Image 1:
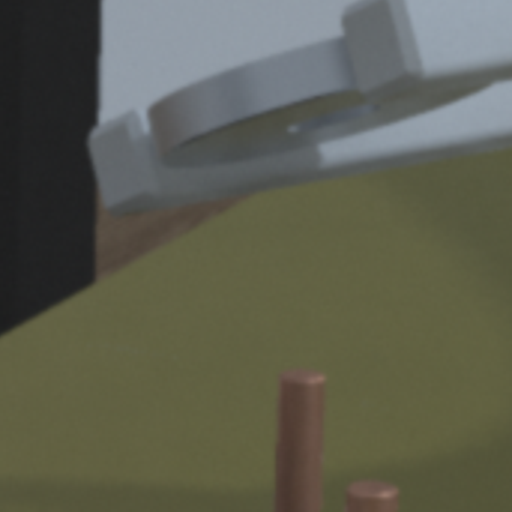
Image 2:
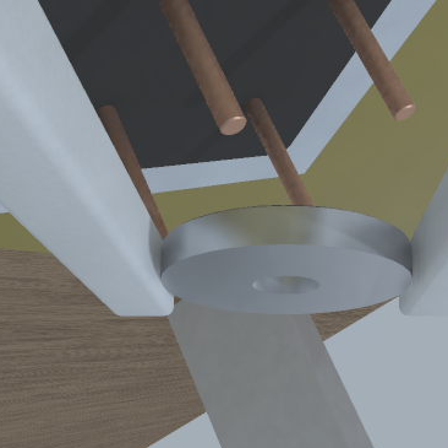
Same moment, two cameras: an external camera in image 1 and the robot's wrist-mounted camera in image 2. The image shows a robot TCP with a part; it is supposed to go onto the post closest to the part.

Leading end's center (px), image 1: [334, 118]
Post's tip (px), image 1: [301, 374]
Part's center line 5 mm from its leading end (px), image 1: [324, 81]
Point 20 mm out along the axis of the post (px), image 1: [306, 221]
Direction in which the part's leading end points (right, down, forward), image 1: [0.25, 0.95, -0.21]
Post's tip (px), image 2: [234, 127]
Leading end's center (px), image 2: [286, 251]
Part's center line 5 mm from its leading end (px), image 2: [286, 276]
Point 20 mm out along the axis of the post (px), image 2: [272, 205]
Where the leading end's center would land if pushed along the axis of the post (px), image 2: [221, 116]
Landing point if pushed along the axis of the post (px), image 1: [326, 364]

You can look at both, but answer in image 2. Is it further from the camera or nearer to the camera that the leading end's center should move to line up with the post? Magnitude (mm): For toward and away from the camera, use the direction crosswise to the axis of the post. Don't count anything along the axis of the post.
Further, 6.1 mm

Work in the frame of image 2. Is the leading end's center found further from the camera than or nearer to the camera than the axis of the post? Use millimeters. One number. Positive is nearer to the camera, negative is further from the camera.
6.1

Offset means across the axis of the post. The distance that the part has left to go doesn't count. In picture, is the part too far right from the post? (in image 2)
No

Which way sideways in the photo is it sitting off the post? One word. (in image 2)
left

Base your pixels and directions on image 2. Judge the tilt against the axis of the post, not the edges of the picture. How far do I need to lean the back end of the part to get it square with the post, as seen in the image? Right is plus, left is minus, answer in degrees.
24.4°
